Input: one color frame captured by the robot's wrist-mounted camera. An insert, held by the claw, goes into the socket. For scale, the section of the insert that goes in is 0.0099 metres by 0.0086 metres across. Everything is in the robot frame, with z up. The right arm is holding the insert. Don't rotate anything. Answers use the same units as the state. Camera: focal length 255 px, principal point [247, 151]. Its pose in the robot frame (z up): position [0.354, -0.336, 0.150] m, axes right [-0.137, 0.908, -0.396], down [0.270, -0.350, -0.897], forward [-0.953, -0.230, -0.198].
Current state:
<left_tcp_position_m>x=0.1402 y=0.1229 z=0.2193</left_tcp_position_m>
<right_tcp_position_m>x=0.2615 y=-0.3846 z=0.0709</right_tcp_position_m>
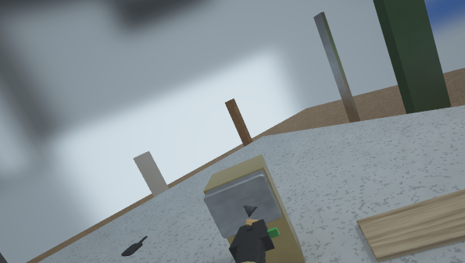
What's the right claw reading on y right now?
-0.3846 m
